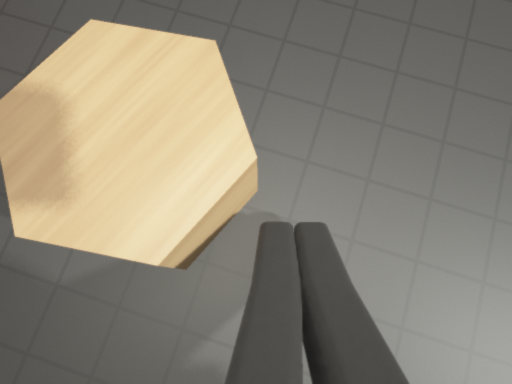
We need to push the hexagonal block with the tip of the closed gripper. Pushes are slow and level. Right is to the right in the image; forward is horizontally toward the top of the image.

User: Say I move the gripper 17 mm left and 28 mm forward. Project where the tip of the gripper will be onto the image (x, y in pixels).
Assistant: [236, 157]

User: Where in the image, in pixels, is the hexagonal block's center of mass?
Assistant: [142, 154]

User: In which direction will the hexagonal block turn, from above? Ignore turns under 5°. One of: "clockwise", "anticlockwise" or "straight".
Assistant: anticlockwise
